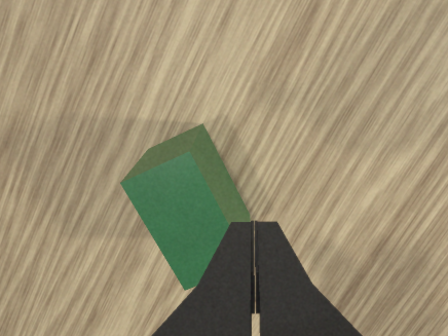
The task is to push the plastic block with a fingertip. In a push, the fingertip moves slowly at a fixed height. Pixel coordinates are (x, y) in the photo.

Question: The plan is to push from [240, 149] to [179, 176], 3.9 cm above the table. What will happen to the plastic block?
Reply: It slides, and turns counterclockwise by about 35° (seen from above).
